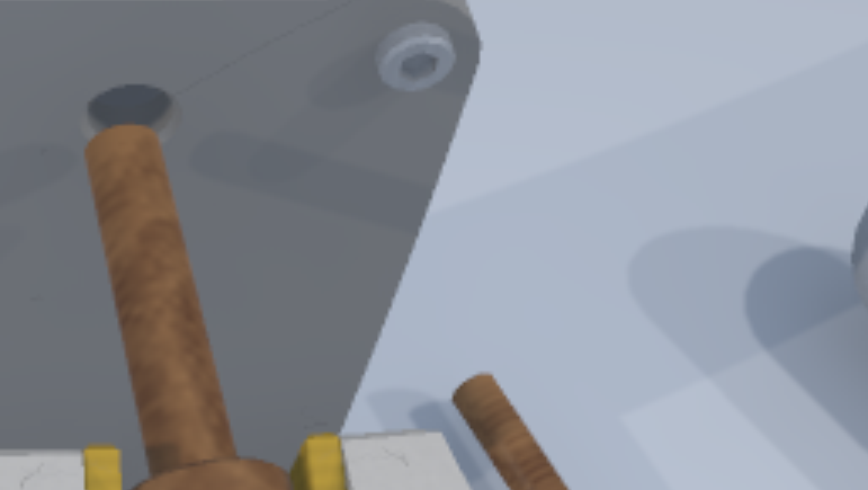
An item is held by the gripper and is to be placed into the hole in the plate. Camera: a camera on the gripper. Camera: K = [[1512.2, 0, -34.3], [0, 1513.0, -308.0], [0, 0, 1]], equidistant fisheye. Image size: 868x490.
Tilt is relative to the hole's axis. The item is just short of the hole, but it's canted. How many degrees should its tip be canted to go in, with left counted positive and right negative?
-6°
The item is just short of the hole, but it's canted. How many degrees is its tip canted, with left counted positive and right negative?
+6°
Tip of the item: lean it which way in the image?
Right
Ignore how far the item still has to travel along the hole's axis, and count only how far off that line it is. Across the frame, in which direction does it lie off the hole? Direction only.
left
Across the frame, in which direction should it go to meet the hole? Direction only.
right
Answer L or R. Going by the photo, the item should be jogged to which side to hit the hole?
R
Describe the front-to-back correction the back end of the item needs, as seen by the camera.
Leaning toward the camera
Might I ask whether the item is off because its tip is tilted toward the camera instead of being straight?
Yes
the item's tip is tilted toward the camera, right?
yes
